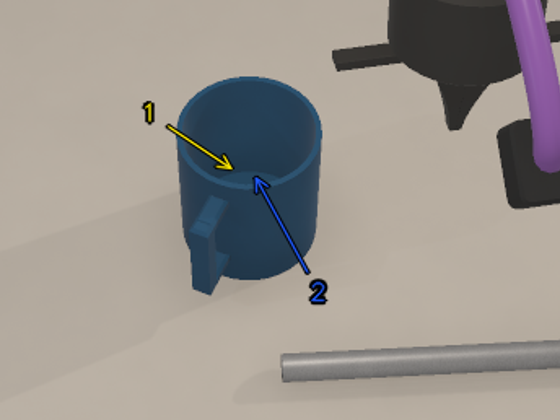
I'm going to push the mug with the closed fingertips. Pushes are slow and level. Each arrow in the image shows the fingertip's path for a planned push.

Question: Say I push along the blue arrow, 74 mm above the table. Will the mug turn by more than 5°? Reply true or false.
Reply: false
